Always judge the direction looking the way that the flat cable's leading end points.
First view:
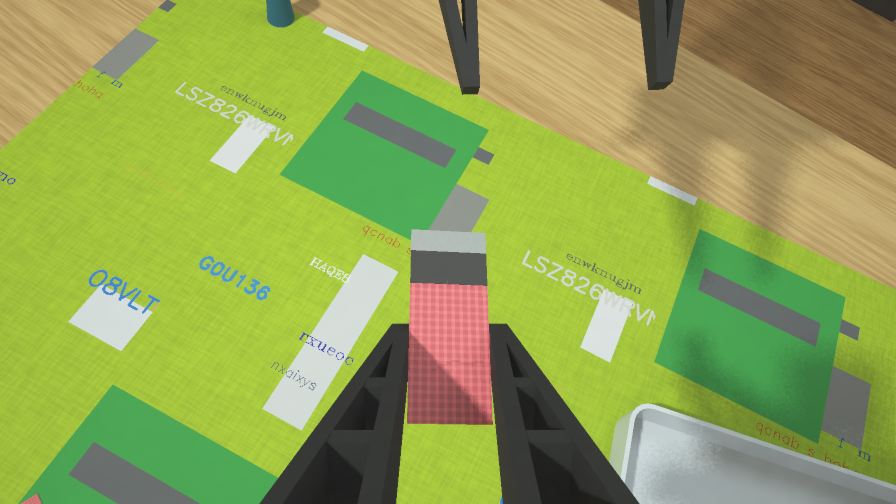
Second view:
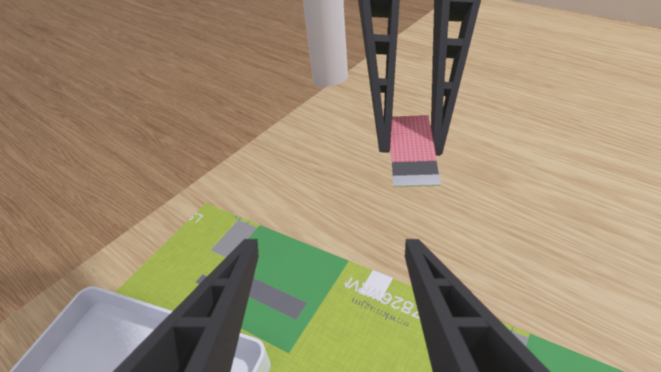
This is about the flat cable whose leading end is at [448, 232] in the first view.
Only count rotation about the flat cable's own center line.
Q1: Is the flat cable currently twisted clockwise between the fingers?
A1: Yes
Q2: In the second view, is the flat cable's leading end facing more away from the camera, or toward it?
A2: Toward
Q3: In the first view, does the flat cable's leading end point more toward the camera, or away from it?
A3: Away
